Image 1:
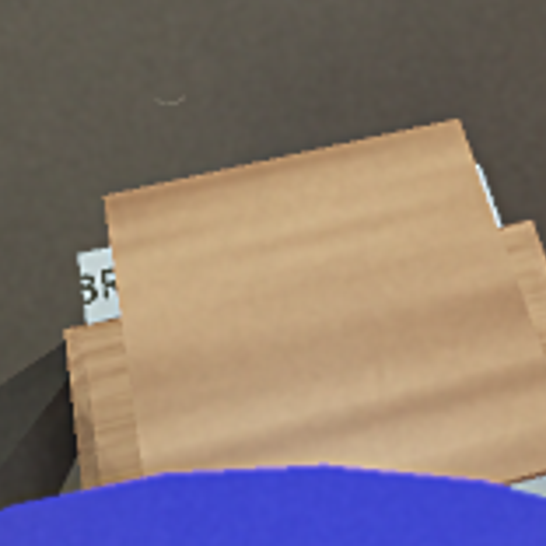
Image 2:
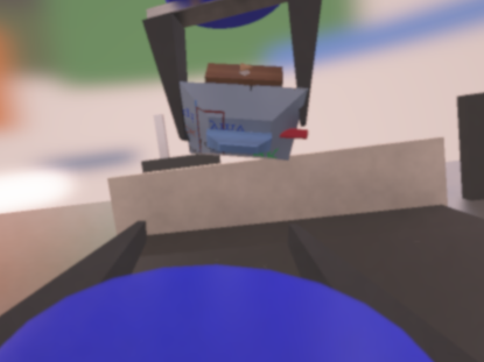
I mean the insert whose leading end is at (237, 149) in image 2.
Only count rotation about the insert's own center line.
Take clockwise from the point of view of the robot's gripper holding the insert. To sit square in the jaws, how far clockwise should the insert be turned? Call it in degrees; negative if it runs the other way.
+15
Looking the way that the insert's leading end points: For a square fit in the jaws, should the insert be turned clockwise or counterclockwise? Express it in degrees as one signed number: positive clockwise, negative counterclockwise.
+15
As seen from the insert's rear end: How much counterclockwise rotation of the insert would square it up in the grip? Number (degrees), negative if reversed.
-15
